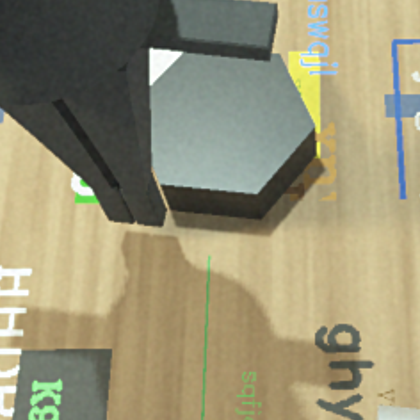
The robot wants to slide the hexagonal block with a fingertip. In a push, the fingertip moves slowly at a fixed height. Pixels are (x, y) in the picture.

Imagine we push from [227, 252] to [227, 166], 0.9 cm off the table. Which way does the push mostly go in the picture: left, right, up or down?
up

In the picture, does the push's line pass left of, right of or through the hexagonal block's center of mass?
Through it

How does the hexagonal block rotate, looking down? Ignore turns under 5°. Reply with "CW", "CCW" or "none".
none
